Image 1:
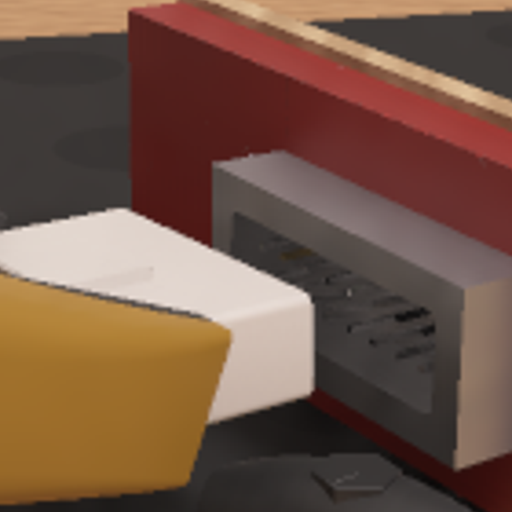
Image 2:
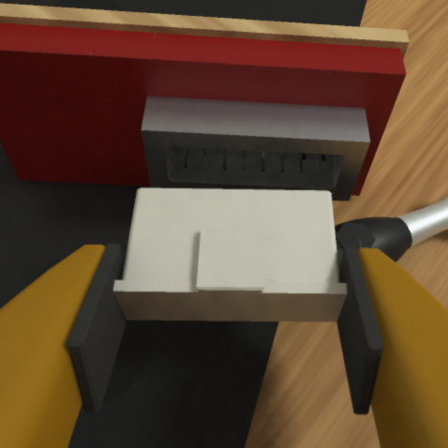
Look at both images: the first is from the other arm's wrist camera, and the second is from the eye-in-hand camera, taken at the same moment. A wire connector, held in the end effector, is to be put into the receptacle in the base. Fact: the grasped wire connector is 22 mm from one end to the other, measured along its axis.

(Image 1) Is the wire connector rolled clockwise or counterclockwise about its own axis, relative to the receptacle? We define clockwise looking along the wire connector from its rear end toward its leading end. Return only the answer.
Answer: Counterclockwise

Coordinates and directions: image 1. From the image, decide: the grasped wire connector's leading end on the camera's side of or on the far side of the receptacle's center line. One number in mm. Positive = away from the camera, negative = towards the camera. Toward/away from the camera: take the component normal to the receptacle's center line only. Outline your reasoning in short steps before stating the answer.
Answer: Image 1: leading end at [212, 296], receptacle at [326, 307]
Image 2: leading end at [234, 205], receptacle at [254, 168]
Let g be the gap along the axis, d the offset away from image 1's camera, and s the offset downward in image 1
s ≈ -4.0 mm
In image 1 it looks 11.2 mm out along the axis: 0.84 g + 0.55 d + 0.01 s = 11.2
In image 2 it looks -3.7 mm across the axis (right is positive): -0.92 d + 0.39 s = -3.7
Solving: g = 11.9 mm, d = 2.3 mm
Final answer: 2.3
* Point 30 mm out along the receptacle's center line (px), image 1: [76, 370]
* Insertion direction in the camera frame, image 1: [0.77, -0.20, 0.60]
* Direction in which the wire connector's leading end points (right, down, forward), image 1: [0.77, -0.20, 0.60]
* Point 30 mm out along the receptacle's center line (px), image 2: [252, 295]
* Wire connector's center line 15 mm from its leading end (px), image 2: [232, 272]
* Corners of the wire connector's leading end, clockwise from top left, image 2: [136, 186], [331, 189], [324, 222], [145, 220]
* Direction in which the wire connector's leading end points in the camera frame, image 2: [0.00, -0.83, 0.56]
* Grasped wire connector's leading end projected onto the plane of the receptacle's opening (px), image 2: [236, 159]
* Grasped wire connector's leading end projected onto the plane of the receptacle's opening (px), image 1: [305, 274]
